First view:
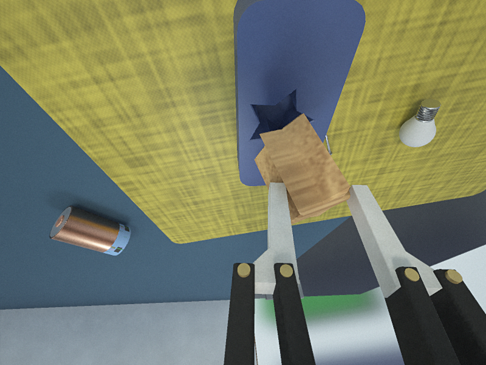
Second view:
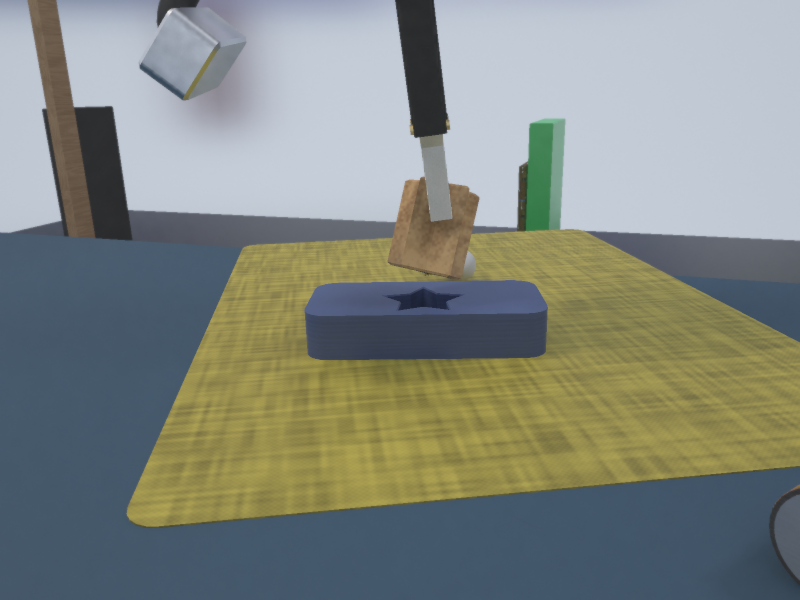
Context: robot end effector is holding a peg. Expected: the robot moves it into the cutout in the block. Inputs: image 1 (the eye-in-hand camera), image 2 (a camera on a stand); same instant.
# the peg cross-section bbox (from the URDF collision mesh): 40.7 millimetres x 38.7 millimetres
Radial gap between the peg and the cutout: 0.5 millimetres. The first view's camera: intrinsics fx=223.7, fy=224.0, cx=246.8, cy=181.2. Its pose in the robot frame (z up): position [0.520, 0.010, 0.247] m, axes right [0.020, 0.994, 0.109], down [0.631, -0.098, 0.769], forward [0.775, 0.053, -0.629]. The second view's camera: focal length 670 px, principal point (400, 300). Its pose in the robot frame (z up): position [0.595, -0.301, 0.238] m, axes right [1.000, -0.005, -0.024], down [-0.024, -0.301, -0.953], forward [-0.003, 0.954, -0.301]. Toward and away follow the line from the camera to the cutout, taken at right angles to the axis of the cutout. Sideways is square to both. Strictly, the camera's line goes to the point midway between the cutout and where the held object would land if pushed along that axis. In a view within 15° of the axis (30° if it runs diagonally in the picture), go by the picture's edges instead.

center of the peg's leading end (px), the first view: (282, 138)
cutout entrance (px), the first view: (279, 122)
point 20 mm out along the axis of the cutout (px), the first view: (286, 143)
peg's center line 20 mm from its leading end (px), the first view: (297, 166)
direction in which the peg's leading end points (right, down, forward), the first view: [-0.36, -0.85, 0.39]
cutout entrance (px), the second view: (423, 299)
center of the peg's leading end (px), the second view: (424, 272)
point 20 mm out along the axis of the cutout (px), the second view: (422, 262)
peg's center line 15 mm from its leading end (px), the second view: (430, 244)
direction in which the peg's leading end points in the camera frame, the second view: [-0.22, 0.98, 0.03]
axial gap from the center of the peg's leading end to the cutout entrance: 15.1 mm
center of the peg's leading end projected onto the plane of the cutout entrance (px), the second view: (424, 299)
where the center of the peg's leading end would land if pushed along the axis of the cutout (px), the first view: (277, 123)
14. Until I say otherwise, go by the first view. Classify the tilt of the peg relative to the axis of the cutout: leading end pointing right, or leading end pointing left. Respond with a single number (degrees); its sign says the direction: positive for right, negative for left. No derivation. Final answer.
-9
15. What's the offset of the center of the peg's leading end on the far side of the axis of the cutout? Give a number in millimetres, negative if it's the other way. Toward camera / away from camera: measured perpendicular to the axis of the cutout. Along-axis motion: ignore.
0.2
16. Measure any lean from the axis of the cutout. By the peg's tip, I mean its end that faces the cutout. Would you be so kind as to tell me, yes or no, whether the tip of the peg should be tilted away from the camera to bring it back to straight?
Yes
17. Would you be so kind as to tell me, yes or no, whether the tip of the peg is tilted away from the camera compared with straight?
No
